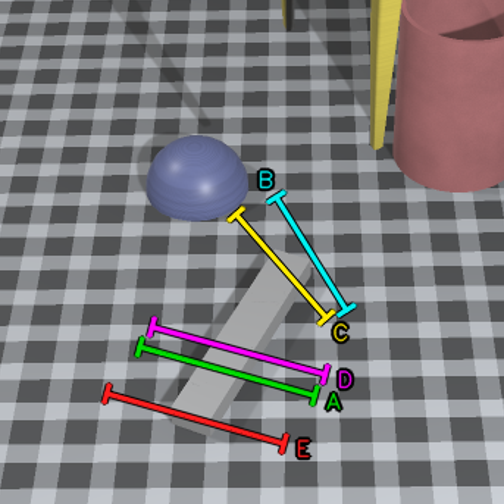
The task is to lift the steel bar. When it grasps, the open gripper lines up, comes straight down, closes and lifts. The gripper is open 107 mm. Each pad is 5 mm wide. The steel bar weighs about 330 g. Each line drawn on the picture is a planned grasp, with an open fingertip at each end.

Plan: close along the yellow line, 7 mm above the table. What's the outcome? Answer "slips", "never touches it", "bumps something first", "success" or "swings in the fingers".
slips
